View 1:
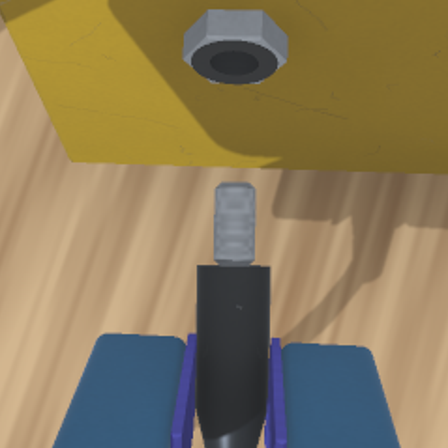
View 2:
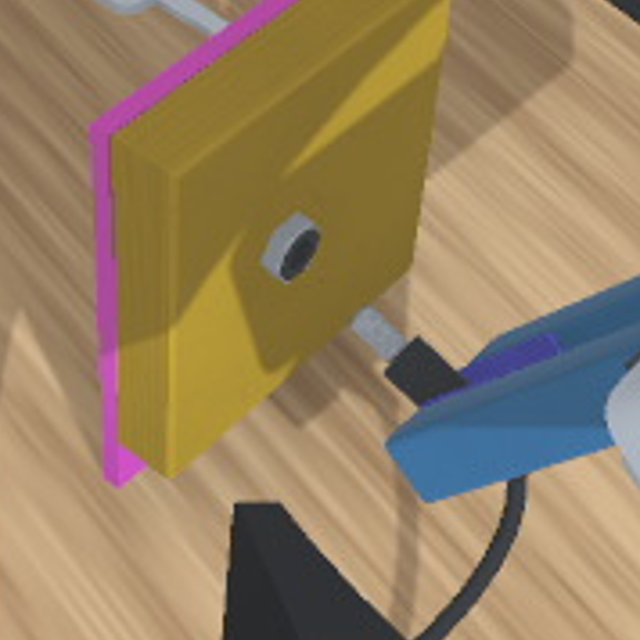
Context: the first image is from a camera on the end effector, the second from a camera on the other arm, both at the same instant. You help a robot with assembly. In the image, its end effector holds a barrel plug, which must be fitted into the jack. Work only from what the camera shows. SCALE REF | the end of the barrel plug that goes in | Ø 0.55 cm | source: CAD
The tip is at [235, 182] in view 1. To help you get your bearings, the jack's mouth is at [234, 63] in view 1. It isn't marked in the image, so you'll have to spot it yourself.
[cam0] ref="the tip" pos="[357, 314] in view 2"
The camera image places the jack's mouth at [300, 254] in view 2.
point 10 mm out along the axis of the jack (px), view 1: [230, 135]
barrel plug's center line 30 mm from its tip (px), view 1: [231, 405]
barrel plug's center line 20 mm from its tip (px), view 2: [436, 388]
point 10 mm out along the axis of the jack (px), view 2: [342, 281]
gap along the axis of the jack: 13.6 mm
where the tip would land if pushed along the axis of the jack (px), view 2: [300, 276]
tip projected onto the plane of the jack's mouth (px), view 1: [240, 88]
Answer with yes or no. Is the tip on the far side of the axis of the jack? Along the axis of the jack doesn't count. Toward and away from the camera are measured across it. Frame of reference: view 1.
yes
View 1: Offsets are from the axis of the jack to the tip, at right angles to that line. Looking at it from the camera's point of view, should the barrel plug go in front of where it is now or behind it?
front
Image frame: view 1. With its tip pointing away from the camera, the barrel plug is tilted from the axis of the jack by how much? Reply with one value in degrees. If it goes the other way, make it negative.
-18
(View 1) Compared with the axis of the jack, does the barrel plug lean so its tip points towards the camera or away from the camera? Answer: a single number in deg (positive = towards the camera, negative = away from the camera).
18
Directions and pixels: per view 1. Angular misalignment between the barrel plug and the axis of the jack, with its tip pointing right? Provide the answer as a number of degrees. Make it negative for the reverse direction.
-2
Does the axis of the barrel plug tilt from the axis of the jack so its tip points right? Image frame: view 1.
no
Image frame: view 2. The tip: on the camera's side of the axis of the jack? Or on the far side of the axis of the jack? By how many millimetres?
far side, 5.8 mm
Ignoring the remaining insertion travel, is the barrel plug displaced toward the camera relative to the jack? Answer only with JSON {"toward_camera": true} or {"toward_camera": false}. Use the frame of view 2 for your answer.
{"toward_camera": false}
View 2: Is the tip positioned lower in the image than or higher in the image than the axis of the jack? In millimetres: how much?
lower, 3.5 mm
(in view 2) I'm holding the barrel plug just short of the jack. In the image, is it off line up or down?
down
